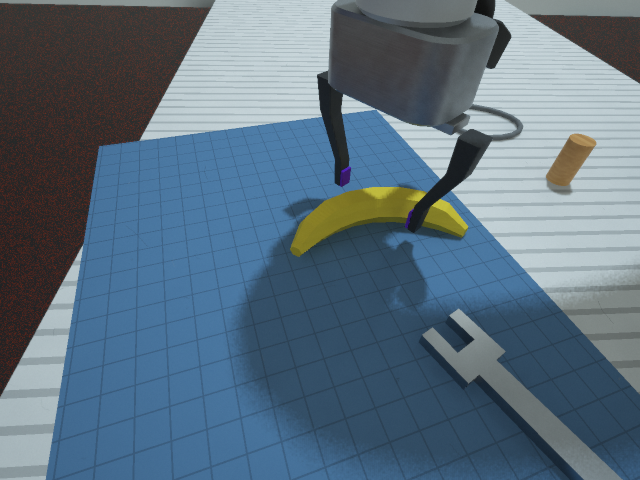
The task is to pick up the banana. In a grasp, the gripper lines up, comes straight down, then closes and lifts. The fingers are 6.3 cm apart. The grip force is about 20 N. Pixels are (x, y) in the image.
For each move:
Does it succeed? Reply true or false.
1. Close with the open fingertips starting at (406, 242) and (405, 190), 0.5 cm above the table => true
